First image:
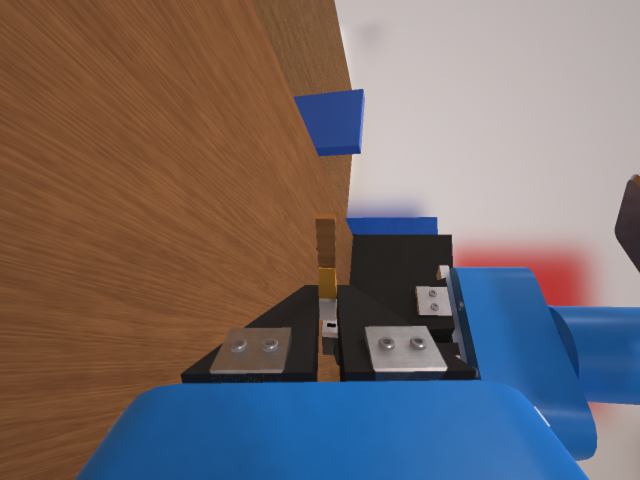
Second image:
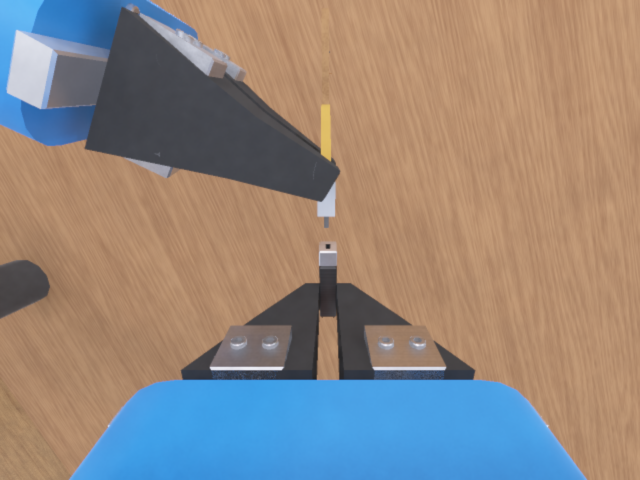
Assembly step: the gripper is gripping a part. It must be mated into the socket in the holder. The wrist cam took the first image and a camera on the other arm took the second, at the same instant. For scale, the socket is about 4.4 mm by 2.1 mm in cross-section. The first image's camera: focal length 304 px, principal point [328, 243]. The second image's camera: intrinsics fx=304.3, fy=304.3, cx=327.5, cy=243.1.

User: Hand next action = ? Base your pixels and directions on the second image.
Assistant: Move the part 0.7 mm right and 1.4 mm closer to the camera. Then slide it straight in.
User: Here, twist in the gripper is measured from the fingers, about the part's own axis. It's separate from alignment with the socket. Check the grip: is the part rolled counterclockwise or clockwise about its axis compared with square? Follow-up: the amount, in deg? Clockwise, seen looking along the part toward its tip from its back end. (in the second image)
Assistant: Can't tell exactly from this view: somewhere between 23° clockwise and 5° counterclockwise. A closer look or another angle would help.
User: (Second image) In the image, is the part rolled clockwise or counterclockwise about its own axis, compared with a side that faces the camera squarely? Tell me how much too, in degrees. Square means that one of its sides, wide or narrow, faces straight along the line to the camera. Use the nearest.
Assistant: Unclear from this view: somewhere between 10° clockwise and 34° counterclockwise. I'd look again from closer, or from another side.
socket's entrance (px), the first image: [331, 325]
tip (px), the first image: [328, 318]
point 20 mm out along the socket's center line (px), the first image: [331, 306]
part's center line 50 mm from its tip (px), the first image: [326, 256]
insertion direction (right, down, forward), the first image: [0.01, 0.63, 0.77]
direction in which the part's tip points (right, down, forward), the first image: [0.01, 0.63, 0.77]
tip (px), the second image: [326, 225]
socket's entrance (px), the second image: [328, 246]
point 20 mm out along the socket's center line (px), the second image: [328, 199]
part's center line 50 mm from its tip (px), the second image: [325, 85]
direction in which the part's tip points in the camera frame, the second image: [0.00, 0.90, 0.44]
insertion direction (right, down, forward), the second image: [0.00, 0.89, 0.45]
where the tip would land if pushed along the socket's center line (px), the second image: [326, 244]
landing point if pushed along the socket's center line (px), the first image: [328, 326]
